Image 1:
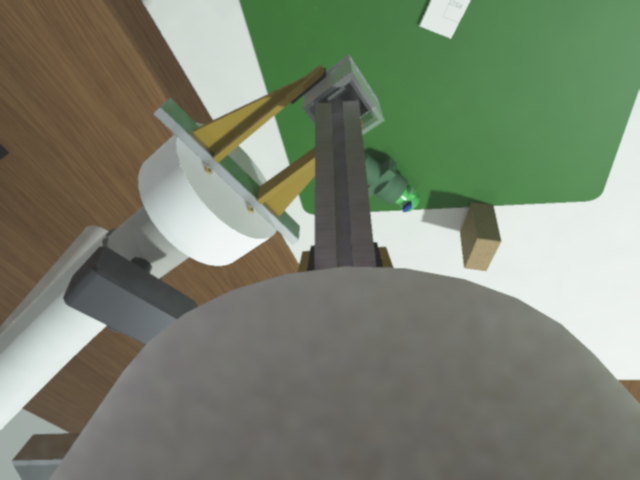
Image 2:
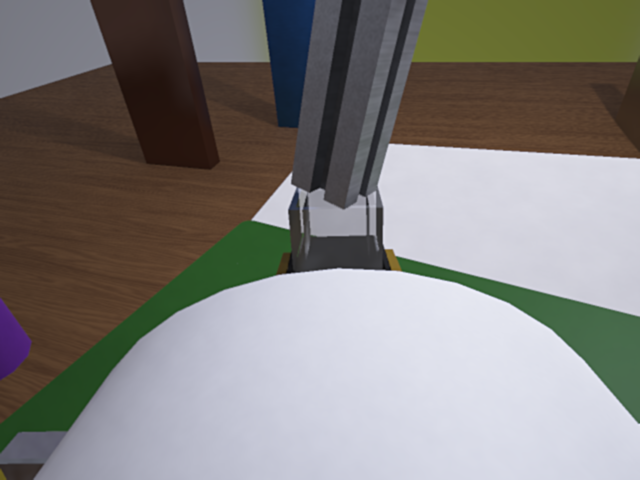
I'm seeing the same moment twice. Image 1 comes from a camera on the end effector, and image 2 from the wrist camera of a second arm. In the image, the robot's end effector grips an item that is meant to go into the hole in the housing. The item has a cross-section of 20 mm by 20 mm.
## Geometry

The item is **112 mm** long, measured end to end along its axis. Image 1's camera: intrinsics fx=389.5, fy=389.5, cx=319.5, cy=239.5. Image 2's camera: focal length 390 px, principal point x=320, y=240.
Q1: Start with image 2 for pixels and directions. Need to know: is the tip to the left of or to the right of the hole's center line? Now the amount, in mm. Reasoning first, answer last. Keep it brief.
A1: Tip at x=334, y=187, hole at x=336, y=194
Gap along the axis ≈ 3.2 mm
Pushed straight in, it lands at x=334, y=197
Its miss has a component of 1.4 px left
Scale that way ≈ 3.07 px/mm
Offset = 1.4 / 3.07 = 0.5 mm
Answer: Left, 0.5 mm
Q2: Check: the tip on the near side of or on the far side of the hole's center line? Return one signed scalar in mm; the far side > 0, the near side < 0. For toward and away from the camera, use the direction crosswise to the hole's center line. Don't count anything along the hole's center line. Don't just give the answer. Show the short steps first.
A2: Image 2: tip at x=334, y=187, hole at x=336, y=194
Image 1: tip at x=337, y=120, hole at x=343, y=114
Let g be the gap along the axis, d the offset away from image 2's camera, and s the offset to the right in image 2
s ≈ -0.5 mm
In image 2 it looks 2.1 mm out along the axis: 0.95 g + 0.3 d = 2.1
In image 1 it looks -3.0 mm across the axis (right is positive): 0.86 d + 0.51 s = -3.0
Solving: g = 3.2 mm, d = -3.2 mm
Answer: -3.2
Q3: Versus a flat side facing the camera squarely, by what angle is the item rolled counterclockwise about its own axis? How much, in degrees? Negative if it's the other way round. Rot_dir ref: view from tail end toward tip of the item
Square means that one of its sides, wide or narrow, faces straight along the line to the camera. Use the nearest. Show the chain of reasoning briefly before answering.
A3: Across its tip, its midline runs from x=309, y=176 to x=360, y=199
Square to the camera, that would run from x=303, y=181 to x=365, y=193
So it's rolled about 29° clockwise
Answer: -29
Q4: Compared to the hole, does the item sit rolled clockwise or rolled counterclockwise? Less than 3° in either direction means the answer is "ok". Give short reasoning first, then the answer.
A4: Across its tip, its midline runs from x=309, y=176 to x=360, y=199
Matched to the hole, that would run from x=303, y=181 to x=365, y=193
So it's rolled about 32° clockwise
Answer: Clockwise
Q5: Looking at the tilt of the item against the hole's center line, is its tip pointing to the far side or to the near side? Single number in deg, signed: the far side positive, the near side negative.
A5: 9
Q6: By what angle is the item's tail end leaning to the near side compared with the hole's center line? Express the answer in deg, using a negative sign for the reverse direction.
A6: 9
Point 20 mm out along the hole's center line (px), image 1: x=345, y=131
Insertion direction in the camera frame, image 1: [0.01, -0.62, 0.78]
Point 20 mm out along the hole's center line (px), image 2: x=334, y=132
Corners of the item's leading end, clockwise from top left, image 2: x=290, y=184, x=326, y=168, x=376, y=190, x=343, y=209
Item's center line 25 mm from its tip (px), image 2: x=350, y=108
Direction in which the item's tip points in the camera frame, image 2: [-0.16, 0.82, 0.54]
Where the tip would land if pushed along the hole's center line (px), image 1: x=337, y=117
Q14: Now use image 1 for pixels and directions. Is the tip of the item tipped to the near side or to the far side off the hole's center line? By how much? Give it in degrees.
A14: Near side, 15°
